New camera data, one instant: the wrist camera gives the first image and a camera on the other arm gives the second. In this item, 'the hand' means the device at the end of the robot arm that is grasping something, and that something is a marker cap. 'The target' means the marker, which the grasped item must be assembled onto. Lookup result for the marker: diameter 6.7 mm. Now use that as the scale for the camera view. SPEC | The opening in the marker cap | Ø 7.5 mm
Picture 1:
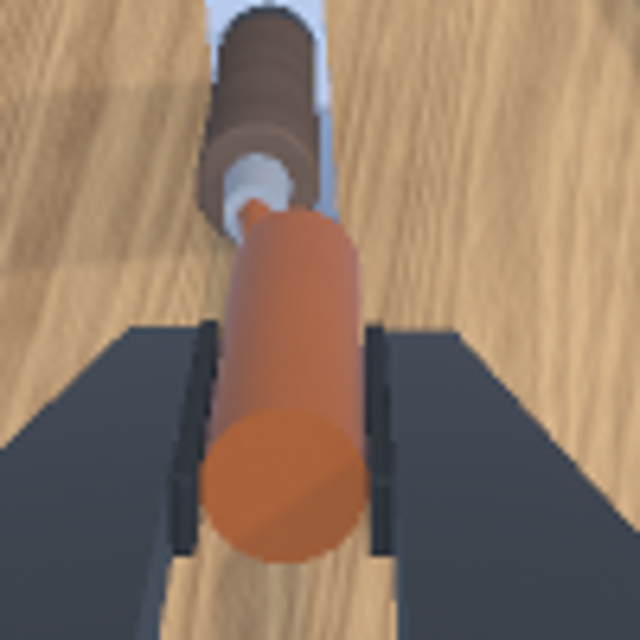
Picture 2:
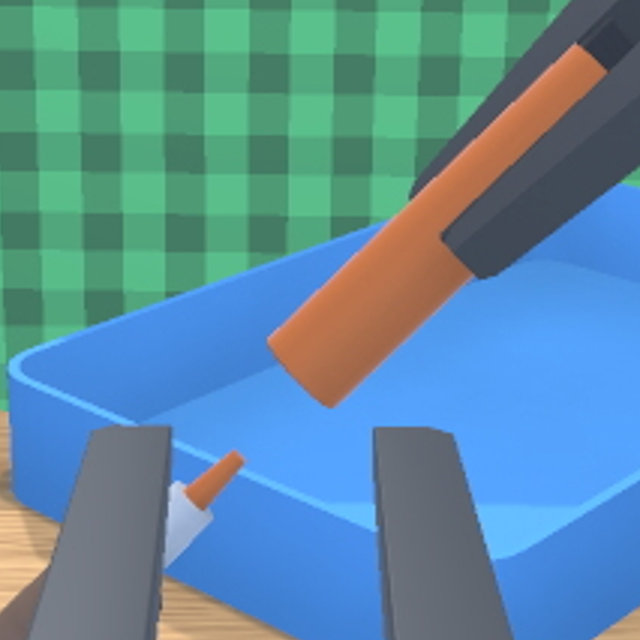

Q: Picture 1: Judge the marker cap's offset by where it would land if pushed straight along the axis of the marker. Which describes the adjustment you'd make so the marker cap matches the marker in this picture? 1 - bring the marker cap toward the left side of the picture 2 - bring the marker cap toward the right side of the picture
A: 1

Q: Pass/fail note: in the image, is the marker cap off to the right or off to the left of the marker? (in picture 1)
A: Off to the right
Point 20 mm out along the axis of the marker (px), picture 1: x=247, y=304
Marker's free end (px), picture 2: x=239, y=455
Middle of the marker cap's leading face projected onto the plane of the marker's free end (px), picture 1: x=297, y=234
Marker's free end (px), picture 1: x=253, y=237
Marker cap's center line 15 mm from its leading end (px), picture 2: x=394, y=284
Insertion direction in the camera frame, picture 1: [-0.01, -0.29, 0.96]
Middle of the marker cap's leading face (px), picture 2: x=299, y=375

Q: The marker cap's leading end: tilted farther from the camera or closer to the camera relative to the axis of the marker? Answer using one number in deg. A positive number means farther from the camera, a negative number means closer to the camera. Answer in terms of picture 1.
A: 0

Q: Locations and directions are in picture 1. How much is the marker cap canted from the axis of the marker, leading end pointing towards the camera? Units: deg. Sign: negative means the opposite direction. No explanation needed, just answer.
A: 0
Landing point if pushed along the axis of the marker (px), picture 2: x=232, y=440
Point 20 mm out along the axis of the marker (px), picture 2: x=366, y=332
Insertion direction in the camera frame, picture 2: [-0.71, 0.70, 0.10]
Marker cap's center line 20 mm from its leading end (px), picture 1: x=292, y=344
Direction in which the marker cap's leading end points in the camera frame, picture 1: [0.01, -0.29, 0.96]
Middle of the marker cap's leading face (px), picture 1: x=297, y=268

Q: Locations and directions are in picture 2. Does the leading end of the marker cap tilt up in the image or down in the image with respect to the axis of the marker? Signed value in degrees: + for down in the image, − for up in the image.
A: -1

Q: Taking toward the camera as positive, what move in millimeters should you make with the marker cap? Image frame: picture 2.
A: 3.7 mm
